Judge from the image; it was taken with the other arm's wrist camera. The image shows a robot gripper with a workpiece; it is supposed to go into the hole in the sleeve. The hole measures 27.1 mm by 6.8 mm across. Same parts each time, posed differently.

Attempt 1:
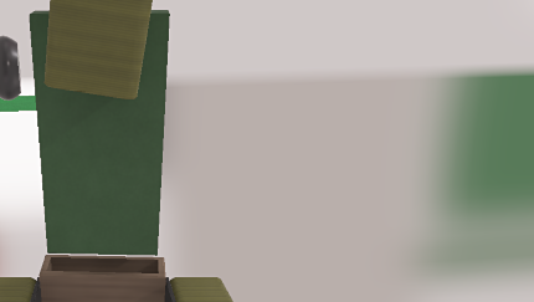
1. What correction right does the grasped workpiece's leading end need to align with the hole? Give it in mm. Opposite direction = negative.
0.0
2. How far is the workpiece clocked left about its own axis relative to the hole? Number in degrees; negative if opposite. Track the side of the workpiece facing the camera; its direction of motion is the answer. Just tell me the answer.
0.0
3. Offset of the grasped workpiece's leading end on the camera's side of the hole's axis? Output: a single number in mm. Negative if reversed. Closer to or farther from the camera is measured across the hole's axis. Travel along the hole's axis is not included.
0.0
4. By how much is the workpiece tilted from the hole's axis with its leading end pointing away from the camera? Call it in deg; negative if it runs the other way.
0.0
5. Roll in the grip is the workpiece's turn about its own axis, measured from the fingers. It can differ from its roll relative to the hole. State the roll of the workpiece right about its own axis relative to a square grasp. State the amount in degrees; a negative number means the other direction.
0.0
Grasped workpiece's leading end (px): [103, 249]
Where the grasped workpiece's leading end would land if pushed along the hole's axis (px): [103, 265]

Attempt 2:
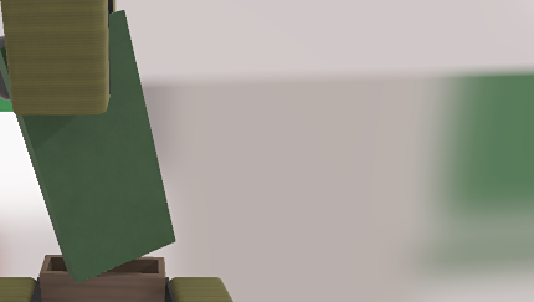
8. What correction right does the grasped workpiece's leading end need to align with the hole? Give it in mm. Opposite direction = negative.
-4.7
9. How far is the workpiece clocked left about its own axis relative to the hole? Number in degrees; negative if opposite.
-26.8
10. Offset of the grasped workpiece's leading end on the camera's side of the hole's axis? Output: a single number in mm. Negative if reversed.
2.6
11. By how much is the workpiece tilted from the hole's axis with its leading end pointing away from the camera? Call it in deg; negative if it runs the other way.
-5.1
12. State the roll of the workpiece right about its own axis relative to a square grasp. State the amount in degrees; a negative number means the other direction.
27.4
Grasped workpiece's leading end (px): [122, 259]
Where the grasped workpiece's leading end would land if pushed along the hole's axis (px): [122, 270]

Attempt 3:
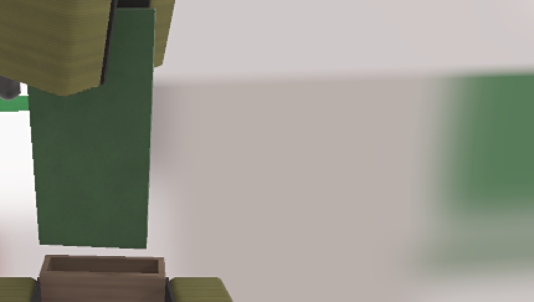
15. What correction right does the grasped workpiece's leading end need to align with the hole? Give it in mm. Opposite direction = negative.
2.2
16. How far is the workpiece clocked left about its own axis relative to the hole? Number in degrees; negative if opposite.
3.0
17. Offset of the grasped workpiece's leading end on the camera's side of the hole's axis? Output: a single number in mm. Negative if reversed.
-3.6
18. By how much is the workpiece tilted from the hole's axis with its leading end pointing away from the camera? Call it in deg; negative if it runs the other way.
-2.4
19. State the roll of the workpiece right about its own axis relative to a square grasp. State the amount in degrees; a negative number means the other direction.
23.9
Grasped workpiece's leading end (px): [93, 242]
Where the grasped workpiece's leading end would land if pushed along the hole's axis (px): [94, 258]

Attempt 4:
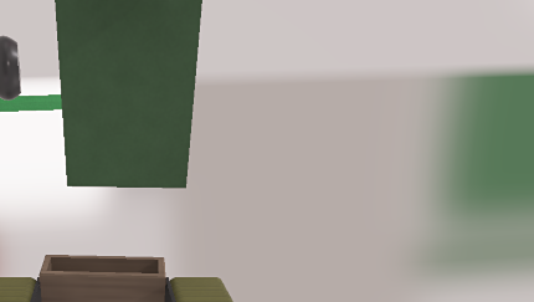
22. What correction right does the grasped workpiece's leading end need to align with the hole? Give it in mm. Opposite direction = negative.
-5.5
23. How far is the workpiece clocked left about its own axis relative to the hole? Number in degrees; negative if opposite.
0.0
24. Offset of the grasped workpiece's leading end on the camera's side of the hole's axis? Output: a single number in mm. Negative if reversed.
0.1
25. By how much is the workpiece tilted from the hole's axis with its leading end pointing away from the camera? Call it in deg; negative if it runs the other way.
4.8
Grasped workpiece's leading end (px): [126, 181]
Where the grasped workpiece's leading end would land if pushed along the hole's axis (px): [125, 265]

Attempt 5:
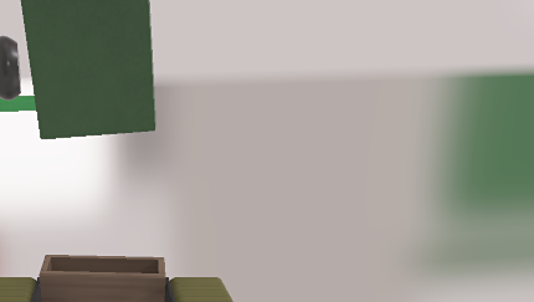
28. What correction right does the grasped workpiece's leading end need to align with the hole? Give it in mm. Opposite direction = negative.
0.6
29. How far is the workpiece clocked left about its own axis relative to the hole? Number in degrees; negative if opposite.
3.1
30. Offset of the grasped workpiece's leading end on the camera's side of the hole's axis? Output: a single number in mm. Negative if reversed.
-8.7
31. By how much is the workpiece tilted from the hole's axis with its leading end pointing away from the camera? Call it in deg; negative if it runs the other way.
-8.4
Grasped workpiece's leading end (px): [98, 133]
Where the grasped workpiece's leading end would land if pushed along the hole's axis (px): [100, 248]

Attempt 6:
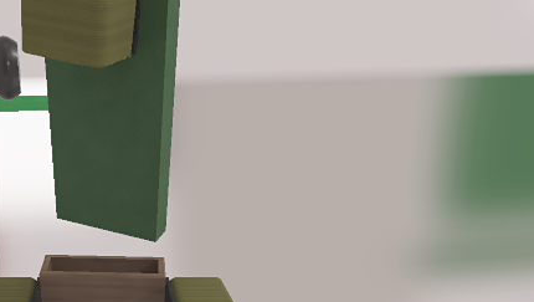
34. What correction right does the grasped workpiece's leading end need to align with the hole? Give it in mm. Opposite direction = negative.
-1.7
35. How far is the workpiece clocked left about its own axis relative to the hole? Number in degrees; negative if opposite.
23.6
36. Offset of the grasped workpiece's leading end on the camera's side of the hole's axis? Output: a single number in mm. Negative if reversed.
-1.8
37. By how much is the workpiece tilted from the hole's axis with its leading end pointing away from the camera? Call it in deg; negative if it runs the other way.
3.2
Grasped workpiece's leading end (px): [110, 224]
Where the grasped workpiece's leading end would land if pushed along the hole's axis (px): [110, 261]

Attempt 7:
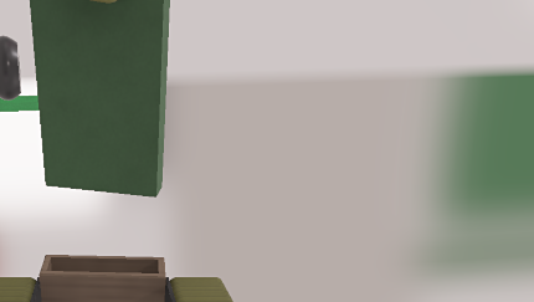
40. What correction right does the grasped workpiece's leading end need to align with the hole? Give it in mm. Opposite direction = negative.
-0.2
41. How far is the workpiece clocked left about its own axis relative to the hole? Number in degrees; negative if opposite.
13.5
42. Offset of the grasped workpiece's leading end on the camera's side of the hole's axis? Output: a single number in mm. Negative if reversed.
-1.9
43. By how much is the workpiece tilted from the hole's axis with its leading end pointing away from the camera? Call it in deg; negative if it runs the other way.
0.5
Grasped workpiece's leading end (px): [103, 187]
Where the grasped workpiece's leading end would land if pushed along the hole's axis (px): [104, 261]
